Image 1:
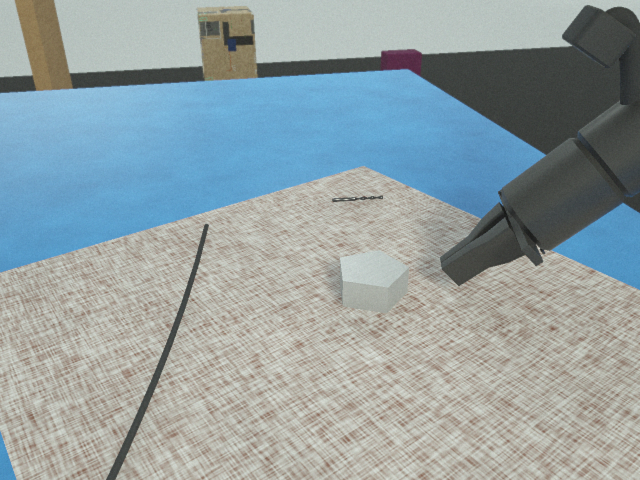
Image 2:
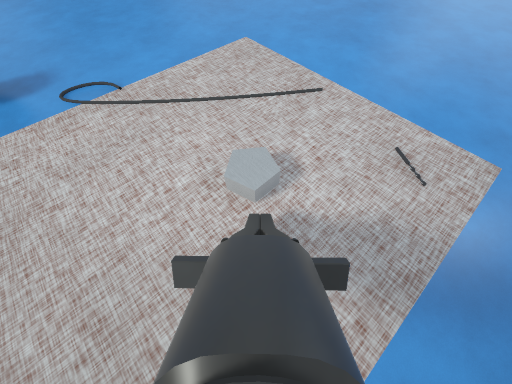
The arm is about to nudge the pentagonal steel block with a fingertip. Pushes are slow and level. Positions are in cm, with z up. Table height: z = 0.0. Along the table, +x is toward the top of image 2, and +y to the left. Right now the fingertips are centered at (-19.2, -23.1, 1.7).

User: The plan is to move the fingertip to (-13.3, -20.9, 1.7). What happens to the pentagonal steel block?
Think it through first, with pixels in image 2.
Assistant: The push goes from (260, 225) to (237, 168).
In image 2, it goes mostly up.
The center of mass is at (251, 172).
The push's line passes left of the center of mass.
Pushing up, left of the center of mass, turns it clockwise.
Answer: It slides, and turns clockwise by about 25° (seen from above).

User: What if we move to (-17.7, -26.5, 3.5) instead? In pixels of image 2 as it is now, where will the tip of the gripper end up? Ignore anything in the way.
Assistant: (303, 197)

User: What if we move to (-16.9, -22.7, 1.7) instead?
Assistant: (254, 201)
